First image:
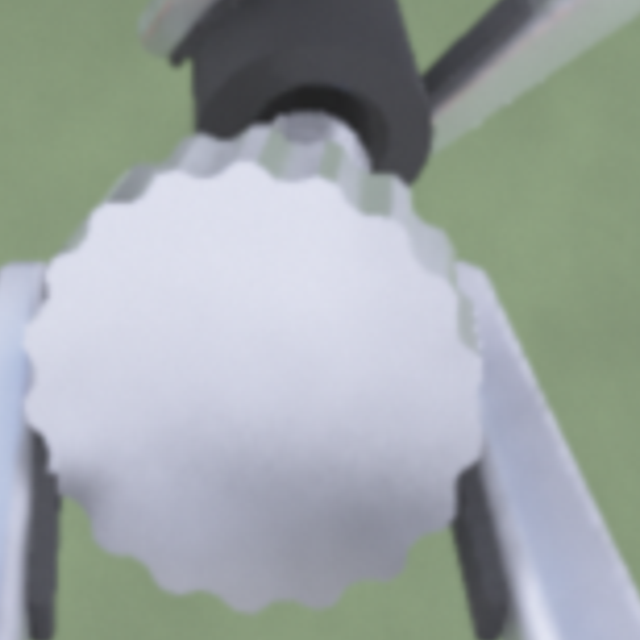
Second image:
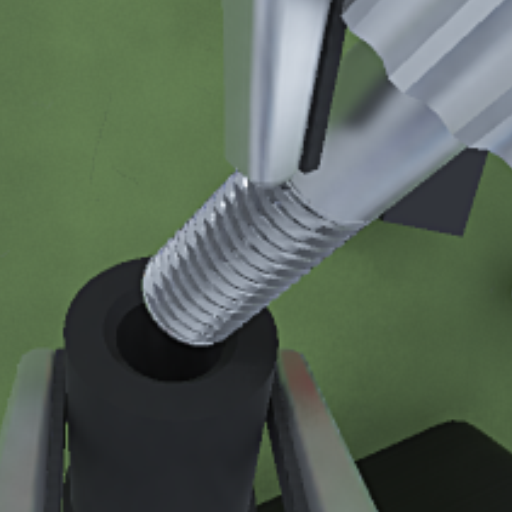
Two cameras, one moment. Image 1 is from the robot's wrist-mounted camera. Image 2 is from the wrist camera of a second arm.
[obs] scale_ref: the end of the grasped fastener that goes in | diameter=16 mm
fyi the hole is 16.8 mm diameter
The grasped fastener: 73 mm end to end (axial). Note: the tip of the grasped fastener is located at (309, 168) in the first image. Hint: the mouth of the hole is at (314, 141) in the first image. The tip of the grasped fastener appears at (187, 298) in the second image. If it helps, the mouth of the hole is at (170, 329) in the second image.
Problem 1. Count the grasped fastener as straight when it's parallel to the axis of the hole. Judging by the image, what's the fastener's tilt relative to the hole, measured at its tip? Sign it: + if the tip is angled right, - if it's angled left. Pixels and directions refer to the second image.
-25°
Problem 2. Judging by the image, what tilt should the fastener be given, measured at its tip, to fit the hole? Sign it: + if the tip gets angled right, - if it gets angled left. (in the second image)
25°
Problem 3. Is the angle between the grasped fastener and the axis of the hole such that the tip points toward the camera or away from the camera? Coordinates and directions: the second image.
away
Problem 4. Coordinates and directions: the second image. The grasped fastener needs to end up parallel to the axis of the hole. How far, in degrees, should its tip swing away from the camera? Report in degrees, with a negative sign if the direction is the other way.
-13
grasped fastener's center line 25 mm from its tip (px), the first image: (293, 222)
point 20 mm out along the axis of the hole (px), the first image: (331, 243)
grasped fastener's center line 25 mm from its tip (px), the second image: (280, 212)
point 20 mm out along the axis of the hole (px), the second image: (177, 232)
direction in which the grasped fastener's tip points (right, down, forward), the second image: [-0.40, 0.56, 0.73]
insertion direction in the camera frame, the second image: [0.00, 0.81, 0.59]
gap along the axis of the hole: 7.4 mm
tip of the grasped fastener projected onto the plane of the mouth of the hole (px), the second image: (184, 331)
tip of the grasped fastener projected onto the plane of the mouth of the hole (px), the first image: (303, 132)
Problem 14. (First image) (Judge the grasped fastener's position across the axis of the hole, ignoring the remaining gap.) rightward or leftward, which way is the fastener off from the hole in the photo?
leftward
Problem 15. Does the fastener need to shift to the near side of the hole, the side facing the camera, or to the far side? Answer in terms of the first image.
far
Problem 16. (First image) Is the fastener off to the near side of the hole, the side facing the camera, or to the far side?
near
